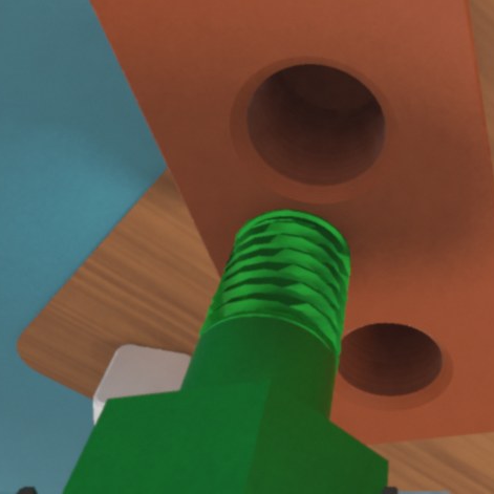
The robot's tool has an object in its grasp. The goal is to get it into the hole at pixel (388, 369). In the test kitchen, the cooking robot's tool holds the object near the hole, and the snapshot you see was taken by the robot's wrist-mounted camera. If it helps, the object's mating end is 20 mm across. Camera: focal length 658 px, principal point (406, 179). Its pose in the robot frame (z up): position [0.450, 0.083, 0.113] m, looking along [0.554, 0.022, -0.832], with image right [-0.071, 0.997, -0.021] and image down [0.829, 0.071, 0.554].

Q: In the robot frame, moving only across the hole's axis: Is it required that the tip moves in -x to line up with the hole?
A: No

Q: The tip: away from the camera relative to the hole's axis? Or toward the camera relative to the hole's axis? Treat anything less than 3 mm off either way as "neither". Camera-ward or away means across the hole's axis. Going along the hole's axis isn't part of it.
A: Toward

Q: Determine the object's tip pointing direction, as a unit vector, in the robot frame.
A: [0.00, 0.00, -1.00]

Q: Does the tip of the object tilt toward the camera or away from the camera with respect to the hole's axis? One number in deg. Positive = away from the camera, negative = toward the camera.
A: 0.0

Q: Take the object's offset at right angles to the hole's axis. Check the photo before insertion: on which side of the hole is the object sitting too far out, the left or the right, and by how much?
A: The left, 19.4 mm

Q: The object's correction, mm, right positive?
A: 19.4 mm

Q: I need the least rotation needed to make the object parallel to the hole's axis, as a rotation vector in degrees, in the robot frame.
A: [0, 0, 0]

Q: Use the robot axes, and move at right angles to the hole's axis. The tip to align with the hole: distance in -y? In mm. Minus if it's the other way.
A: -17.2

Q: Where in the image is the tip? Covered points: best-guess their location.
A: (293, 253)

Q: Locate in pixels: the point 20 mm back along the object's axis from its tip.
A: (270, 345)

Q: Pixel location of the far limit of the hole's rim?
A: (380, 404)

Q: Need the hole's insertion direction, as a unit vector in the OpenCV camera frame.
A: [0.02, -0.55, 0.83]

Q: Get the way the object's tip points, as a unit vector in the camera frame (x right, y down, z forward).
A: [0.02, -0.55, 0.83]

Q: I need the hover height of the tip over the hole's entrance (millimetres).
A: 0.1 mm

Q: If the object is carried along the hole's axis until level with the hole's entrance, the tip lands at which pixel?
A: (294, 253)

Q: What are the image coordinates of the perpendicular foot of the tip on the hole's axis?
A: (388, 369)
